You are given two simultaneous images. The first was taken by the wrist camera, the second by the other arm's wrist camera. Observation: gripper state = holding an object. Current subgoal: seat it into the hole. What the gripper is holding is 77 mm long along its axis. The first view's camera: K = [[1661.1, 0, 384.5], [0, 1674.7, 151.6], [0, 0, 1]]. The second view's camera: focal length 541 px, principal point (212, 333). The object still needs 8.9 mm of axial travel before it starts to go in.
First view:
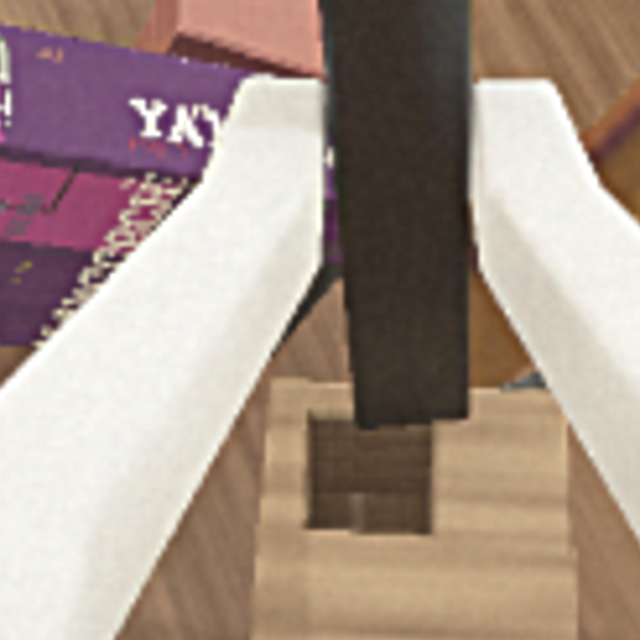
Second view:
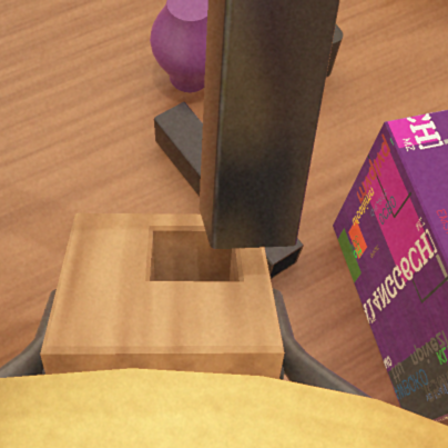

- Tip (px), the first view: (407, 376)
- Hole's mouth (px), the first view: (371, 472)
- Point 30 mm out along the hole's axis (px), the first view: (378, 338)
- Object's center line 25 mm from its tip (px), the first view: (402, 254)
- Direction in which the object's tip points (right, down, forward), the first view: [0.04, 0.68, 0.73]
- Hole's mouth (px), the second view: (193, 251)
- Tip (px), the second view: (245, 225)
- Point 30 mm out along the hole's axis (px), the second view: (196, 93)
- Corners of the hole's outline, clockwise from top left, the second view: (152, 227), (233, 228), (239, 279), (149, 278)
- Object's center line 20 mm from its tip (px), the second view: (258, 109)
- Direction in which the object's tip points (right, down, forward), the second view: [-0.06, 0.76, 0.65]
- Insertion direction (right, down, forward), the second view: [-0.04, 0.71, 0.70]
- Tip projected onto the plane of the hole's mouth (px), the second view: (242, 265)
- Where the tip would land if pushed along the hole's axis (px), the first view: (405, 414)

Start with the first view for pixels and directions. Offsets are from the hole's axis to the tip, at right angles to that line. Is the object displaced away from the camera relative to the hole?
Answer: Yes

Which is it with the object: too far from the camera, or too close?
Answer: Too far from the camera, 9.1 mm.

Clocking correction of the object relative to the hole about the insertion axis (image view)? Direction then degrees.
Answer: CW 6 deg

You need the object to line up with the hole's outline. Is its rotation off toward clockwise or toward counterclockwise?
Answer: It's off toward counterclockwise.

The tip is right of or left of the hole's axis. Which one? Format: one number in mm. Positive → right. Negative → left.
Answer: 3.9

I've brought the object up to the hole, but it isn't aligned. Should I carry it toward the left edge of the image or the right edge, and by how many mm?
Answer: The left edge, 3.9 mm

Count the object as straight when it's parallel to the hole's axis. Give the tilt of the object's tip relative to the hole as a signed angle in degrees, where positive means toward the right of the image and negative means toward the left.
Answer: +4°

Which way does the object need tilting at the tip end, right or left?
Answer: Left

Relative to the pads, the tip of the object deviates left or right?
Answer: Right

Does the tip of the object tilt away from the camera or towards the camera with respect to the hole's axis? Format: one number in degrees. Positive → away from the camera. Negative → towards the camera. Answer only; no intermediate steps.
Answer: -1

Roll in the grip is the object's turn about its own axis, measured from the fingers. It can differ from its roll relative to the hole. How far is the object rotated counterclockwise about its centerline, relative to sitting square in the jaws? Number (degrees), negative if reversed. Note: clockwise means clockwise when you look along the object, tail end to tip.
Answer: 5
